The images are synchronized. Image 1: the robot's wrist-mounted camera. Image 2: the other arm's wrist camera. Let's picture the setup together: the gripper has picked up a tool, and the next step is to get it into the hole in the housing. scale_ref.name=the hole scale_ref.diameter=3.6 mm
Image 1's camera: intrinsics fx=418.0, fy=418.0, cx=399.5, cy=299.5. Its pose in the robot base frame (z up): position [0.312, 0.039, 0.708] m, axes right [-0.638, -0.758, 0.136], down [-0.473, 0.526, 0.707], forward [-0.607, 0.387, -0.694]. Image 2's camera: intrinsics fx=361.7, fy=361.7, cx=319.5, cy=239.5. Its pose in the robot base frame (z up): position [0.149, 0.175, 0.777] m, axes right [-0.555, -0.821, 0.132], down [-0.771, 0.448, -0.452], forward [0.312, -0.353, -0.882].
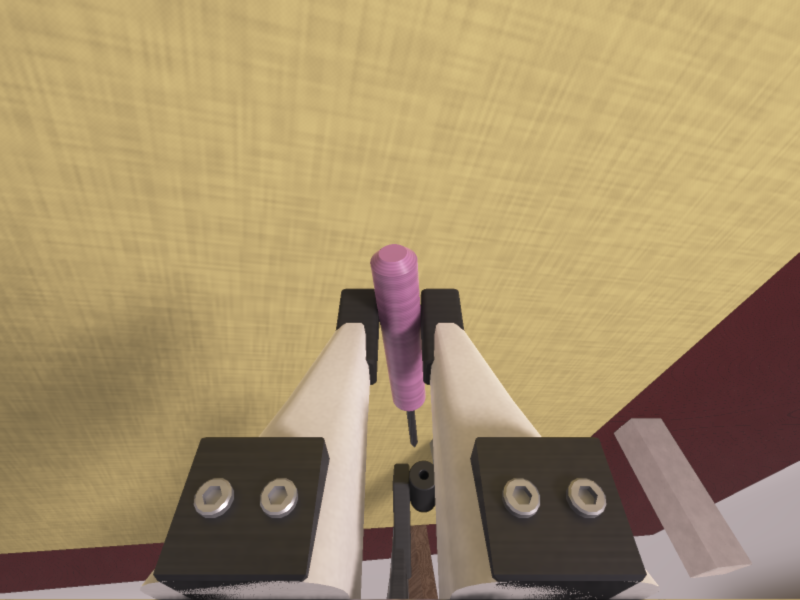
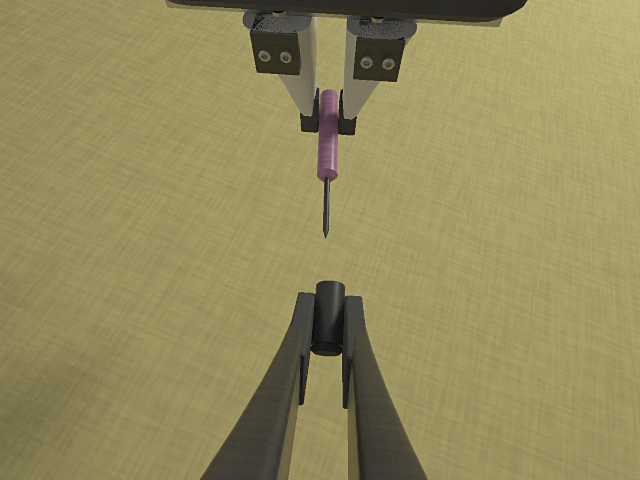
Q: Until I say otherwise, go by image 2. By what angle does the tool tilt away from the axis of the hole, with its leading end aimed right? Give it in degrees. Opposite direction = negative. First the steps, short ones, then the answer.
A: Leading end at (325, 238)
50 mm back along its center line: (327, 147)
If it were straight, that would be at (332, 148)
The difference has a component of 4.5 px left
At about 2.06 px/mm, that's 4.5 / 2.06 = 2.2 mm
Its back end leans asin(2.2 / 50) = 3° that way, so its leading end points right
Final answer: 3
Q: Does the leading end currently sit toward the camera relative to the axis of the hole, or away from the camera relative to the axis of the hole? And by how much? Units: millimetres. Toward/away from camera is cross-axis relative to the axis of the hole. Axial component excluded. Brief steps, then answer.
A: Image 2: leading end at (325, 238), hole at (330, 285)
Image 1: leading end at (414, 447), hole at (423, 474)
Let g be the gap along the axis, d the offset away from image 2's camera, and s the offset to the right in image 2
s ≈ -3.4 mm
In image 2 it looks 19.4 mm out along the axis: 0.93 g - 0.36 d = 19.4
In image 1 it looks 8.8 mm out along the axis: 0.37 g + 0.92 d + 0.07 s = 8.8
Solving: g = 21.3 mm, d = 1.2 mm
Final answer: Away, 1.2 mm
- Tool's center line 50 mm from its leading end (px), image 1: (405, 362)
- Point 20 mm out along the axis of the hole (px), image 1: (424, 451)
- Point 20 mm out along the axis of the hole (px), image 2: (333, 240)
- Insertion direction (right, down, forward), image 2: [-0.07, 0.88, -0.47]
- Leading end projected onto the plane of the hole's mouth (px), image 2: (322, 285)
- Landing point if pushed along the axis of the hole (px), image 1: (414, 471)
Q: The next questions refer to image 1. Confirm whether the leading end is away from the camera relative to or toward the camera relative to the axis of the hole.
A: Away
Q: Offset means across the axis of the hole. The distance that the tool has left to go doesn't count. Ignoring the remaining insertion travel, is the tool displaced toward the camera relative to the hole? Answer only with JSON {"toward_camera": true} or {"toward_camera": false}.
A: {"toward_camera": false}
